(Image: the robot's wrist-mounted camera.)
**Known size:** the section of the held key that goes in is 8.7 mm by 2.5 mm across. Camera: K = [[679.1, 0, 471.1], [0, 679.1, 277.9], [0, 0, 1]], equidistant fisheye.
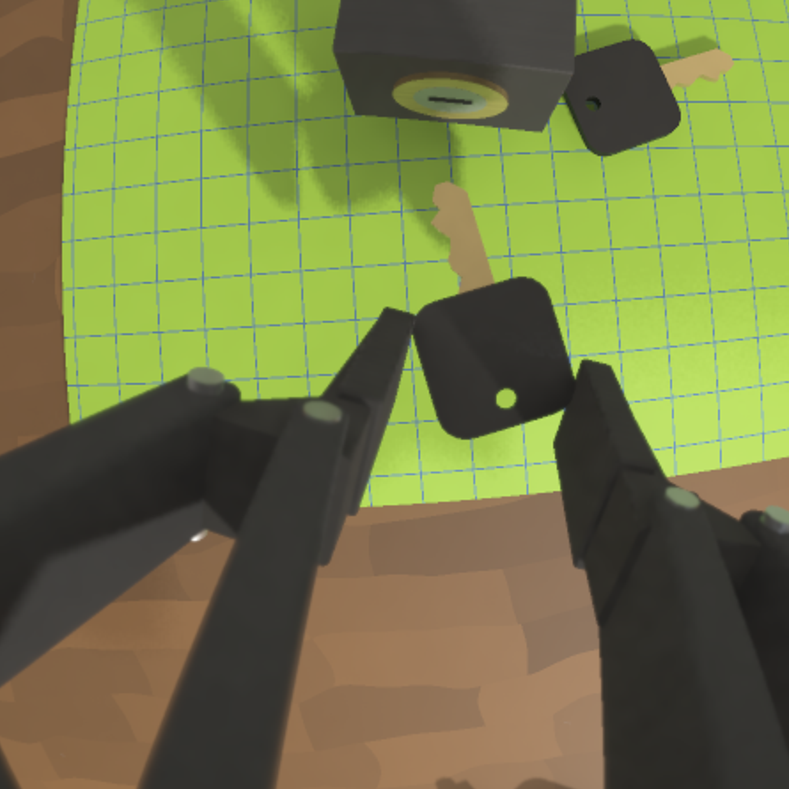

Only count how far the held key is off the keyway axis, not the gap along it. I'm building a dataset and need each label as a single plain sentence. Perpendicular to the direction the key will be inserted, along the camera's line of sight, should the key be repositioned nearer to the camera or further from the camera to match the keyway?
It should be repositioned nearer to the camera.
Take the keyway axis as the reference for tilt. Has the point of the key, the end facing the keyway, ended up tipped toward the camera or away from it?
Away from it
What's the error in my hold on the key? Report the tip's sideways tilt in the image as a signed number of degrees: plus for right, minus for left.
-22°
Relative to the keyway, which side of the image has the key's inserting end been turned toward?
Left
